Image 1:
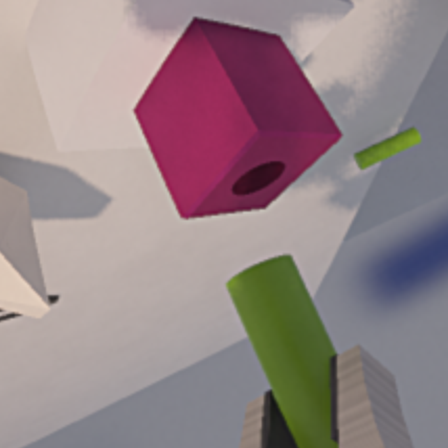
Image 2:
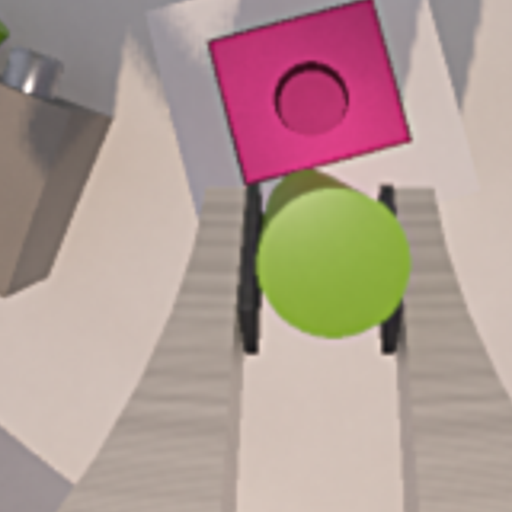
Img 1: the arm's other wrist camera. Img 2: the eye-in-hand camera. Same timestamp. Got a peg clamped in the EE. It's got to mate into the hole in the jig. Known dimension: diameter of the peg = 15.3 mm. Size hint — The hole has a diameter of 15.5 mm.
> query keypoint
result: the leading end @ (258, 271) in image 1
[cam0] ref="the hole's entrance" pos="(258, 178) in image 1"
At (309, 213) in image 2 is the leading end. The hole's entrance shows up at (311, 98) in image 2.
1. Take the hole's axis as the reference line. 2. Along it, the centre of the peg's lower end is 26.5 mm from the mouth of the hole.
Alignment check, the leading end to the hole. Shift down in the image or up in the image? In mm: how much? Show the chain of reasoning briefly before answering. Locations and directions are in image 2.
Leading end at (309, 213), hole at (311, 98)
Gap along the axis ≈ 26.5 mm
Pushed straight in, it lands at (311, 202)
Its miss has a component of 104.1 px down in the image
Scale that way ≈ 4.86 px/mm
Offset = 104.1 / 4.86 = 21.4 mm
=> up, 21.4 mm

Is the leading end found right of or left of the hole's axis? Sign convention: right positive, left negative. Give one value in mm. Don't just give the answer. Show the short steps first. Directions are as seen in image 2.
Leading end at (309, 213), hole at (311, 98)
Gap along the axis ≈ 26.5 mm
Pushed straight in, it lands at (311, 202)
Its miss has a component of 0.2 px right
Scale that way ≈ 4.87 px/mm
Offset = 0.2 / 4.87 = 0.0 mm
=> 0.0

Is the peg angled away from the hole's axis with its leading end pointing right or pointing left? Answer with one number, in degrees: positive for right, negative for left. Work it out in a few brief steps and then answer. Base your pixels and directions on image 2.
Leading end at (309, 213)
50 mm back along its center line: (329, 254)
If it were straight, that would be at (303, 254)
The difference has a component of 26.4 px right
At about 9.28 px/mm, that's 26.4 / 9.28 = 2.8 mm
Its tail end leans asin(2.8 / 50) = 3° that way, so its leading end points left
=> -3
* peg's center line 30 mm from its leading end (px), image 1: (319, 403)
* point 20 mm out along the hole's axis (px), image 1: (293, 244)
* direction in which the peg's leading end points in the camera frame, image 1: [-0.42, -0.90, 0.12]
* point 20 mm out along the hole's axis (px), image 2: (309, 91)
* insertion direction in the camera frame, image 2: [0.00, 0.10, 0.99]
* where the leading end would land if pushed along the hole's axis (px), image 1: (207, 168)

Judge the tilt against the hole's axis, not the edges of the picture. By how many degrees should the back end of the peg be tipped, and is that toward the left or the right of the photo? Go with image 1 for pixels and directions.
3°, toward the right.

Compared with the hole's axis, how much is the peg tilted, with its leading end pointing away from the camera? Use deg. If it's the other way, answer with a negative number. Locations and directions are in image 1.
-1
